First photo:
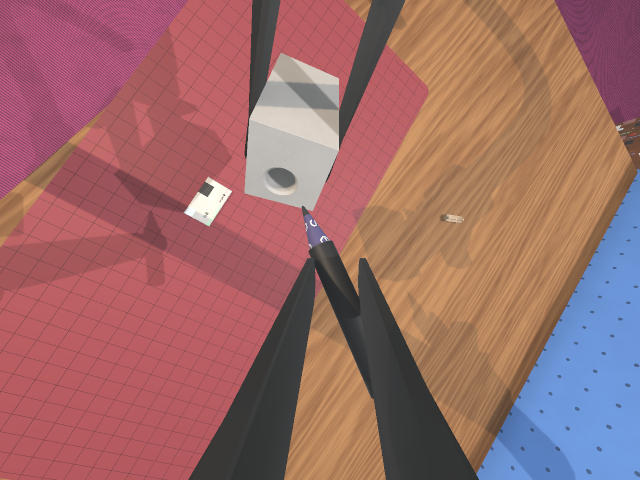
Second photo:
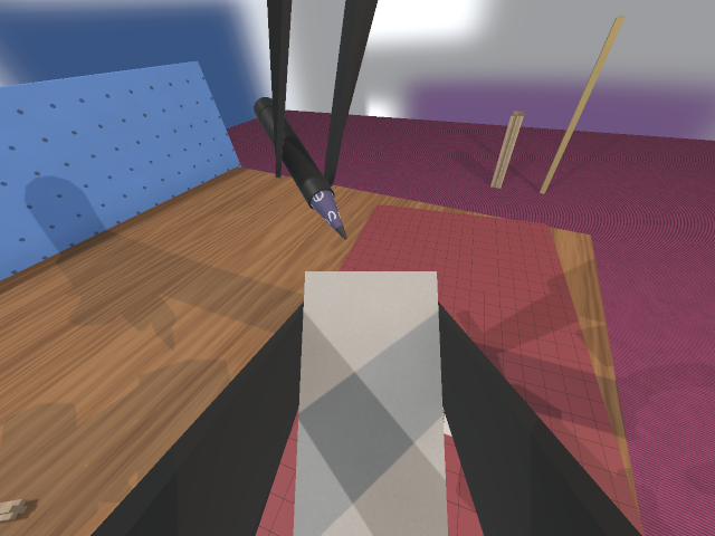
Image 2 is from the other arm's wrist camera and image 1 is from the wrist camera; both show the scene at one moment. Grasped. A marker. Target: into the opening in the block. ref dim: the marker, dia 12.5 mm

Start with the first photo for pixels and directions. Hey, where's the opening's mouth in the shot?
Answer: (280, 182)

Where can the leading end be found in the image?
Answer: (302, 206)

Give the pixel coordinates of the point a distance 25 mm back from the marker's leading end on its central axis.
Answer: (323, 252)

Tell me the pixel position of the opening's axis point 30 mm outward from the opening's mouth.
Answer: (270, 225)

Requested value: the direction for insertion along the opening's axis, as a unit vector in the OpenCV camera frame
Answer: [0.01, -0.81, 0.59]

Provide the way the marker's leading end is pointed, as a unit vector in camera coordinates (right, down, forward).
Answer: [-0.41, -0.88, 0.24]

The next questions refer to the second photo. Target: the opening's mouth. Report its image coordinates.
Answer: (376, 281)

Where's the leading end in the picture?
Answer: (345, 238)

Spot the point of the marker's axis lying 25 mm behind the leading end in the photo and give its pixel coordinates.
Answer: (318, 195)

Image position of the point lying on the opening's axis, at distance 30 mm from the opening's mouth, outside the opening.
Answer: (376, 213)

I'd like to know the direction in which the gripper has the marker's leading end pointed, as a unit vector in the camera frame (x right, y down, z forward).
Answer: [0.51, 0.81, -0.30]

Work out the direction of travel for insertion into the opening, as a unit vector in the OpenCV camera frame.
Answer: [0.00, 0.99, -0.17]

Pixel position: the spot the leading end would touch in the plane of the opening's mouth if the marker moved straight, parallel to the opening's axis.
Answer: (345, 280)

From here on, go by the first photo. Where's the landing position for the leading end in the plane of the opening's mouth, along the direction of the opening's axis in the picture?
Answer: (305, 183)

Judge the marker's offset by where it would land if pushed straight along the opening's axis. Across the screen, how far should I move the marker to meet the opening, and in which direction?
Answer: 13.0 mm to the left

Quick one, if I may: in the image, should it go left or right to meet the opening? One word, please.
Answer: left

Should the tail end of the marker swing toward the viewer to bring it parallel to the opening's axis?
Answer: Yes

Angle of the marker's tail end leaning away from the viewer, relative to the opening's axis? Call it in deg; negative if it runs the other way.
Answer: 13

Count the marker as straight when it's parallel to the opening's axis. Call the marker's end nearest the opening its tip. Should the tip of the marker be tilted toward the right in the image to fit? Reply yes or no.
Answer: yes

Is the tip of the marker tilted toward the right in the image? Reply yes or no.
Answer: no

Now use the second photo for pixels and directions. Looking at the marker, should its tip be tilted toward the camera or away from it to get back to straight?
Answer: away

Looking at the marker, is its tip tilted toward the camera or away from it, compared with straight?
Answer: toward

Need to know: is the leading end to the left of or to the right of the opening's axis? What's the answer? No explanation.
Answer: Left
